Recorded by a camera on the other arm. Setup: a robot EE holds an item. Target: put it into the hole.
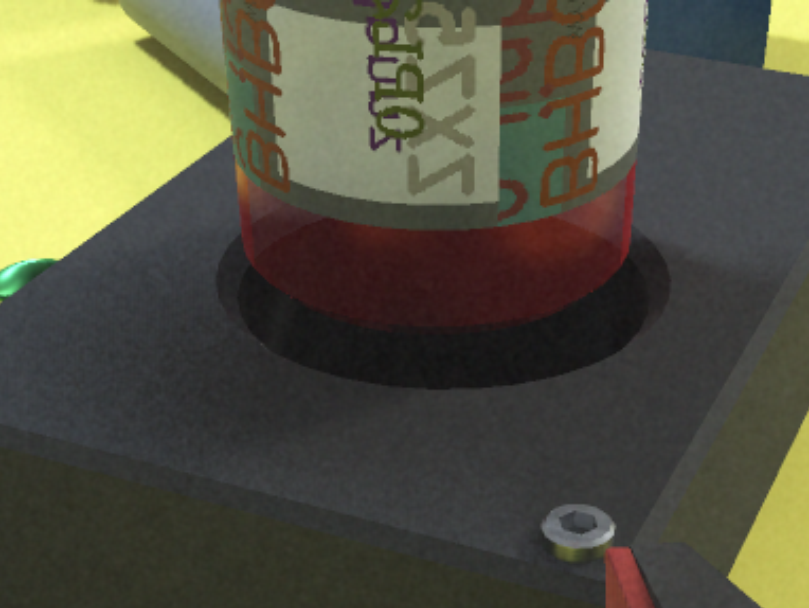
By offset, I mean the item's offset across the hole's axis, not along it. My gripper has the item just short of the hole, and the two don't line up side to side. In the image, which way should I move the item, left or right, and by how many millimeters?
Right, 0.7 mm
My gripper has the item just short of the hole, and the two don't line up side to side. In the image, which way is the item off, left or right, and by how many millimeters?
Left, 0.7 mm
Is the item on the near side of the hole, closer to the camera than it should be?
No
